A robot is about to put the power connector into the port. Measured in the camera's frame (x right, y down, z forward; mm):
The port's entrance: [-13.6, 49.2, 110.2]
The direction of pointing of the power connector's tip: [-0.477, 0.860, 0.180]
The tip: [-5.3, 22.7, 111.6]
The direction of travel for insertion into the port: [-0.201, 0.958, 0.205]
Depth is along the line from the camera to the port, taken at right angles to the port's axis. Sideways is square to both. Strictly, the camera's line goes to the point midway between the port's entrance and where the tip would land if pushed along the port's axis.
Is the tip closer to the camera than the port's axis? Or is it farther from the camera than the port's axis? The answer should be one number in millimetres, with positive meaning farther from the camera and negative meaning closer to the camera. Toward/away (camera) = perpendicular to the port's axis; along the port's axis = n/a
7.0
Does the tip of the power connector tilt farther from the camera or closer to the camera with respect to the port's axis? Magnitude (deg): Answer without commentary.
Closer, 1°
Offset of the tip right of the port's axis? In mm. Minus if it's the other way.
2.9
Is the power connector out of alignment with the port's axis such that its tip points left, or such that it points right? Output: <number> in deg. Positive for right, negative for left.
-17
